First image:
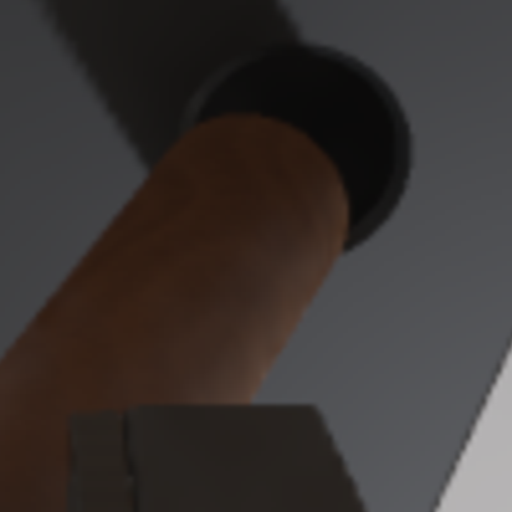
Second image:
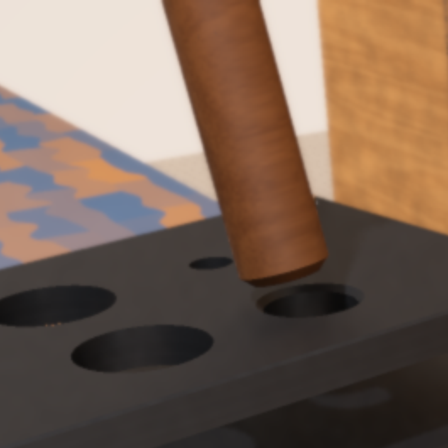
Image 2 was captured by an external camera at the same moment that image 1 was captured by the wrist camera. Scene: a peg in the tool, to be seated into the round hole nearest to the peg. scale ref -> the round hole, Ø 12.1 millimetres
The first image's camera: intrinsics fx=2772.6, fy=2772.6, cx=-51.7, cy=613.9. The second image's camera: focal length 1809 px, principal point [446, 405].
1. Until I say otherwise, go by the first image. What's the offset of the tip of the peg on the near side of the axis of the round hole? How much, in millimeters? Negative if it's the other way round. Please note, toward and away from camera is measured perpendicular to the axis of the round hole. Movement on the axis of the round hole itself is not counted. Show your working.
The first image: tip at [255, 201], round hole at [293, 156]
The second image: tip at [287, 277], round hole at [310, 300]
Let g be the gap along the axis, d the offset away from the first image's camera, and s the offset to the right in the first image
s ≈ -2.0 mm
In the first image it looks 2.7 mm out along the axis: 0.36 g + 0.93 d + 0.02 s = 2.7
In the second image it looks 3.1 mm out along the axis: 0.95 g - 0.23 d - 0.2 s = 3.1
Solving: g = 3.3 mm, d = 1.7 mm
So: -1.7
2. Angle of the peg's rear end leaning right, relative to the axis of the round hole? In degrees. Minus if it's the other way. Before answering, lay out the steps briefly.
Tip at [255, 201]
30 mm back along its center line: [102, 419]
If it were straight, that would be at [239, 433]
The difference has a component of 138.0 px left
At about 20.38 px/mm, that's 138.0 / 20.38 = 6.8 mm
Its rear end leans asin(6.8 / 30) = 13° that way, so its tip points right
So: -13
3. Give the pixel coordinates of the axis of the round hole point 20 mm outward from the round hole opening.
[287, 294]
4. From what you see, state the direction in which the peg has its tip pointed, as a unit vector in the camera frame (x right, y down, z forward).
[0.34, -0.48, 0.81]
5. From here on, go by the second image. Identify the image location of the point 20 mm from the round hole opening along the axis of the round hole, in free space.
[295, 144]
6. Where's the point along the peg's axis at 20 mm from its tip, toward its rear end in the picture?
[244, 122]
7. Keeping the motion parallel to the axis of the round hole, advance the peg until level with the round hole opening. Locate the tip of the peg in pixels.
[289, 301]
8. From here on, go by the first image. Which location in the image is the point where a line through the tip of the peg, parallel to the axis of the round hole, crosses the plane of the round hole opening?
[256, 180]
